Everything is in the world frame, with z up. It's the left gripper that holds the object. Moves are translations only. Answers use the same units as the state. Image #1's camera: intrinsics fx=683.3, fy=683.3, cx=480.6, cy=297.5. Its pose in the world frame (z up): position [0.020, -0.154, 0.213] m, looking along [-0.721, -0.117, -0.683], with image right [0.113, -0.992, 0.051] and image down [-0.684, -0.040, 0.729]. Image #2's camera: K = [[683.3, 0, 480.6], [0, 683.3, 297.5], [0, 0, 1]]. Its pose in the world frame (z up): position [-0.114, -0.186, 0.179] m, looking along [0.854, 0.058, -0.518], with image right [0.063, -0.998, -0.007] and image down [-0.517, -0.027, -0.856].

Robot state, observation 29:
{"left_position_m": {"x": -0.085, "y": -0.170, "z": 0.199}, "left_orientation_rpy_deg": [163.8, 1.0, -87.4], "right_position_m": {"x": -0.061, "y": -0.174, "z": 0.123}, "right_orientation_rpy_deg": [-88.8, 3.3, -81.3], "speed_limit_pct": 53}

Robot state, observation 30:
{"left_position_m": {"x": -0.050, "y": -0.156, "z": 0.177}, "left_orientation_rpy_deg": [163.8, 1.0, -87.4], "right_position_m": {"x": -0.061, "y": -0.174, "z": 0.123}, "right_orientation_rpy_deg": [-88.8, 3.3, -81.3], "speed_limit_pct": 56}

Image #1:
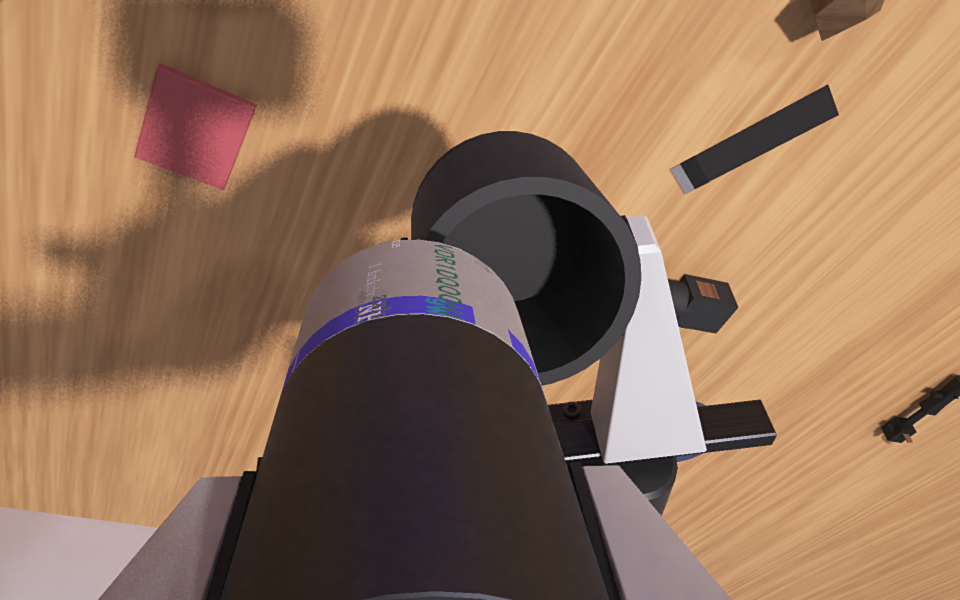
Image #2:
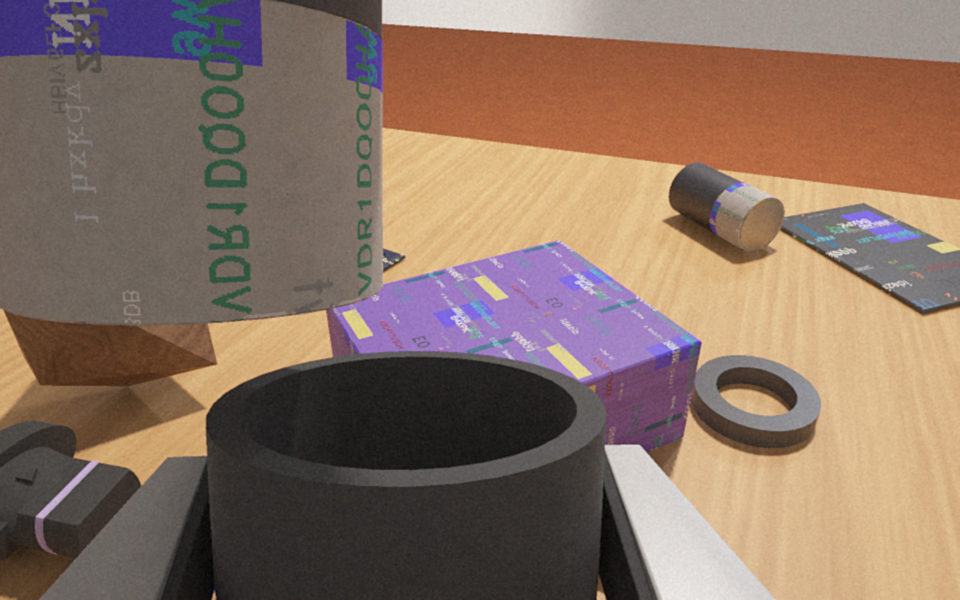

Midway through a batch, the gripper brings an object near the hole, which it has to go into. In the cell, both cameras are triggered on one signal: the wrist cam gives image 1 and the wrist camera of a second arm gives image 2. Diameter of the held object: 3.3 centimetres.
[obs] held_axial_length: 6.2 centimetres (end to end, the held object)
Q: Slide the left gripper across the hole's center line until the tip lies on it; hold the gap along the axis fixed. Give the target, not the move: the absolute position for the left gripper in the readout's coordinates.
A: {"x": -0.046, "y": -0.175, "z": 0.176}
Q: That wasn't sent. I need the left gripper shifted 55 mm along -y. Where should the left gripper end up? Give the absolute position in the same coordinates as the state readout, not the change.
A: {"x": -0.050, "y": -0.211, "z": 0.177}
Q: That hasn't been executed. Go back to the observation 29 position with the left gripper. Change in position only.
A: {"x": -0.035, "y": -0.014, "z": 0.022}
